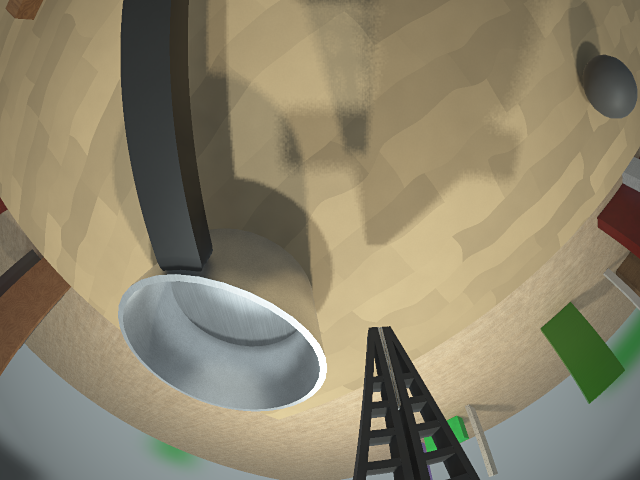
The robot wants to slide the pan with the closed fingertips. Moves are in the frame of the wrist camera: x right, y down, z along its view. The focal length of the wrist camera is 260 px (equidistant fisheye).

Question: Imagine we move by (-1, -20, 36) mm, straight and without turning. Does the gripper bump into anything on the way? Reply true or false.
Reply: false

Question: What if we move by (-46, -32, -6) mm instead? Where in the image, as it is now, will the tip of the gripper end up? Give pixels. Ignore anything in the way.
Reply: (279, 265)

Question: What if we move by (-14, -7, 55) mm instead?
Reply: (341, 294)

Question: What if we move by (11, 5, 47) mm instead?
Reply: (379, 313)

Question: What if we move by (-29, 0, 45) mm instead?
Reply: (318, 308)

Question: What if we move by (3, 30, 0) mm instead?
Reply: (379, 382)

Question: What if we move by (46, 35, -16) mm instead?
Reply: (466, 394)

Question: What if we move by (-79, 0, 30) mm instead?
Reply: (235, 311)

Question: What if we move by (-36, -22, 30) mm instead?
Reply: (306, 277)
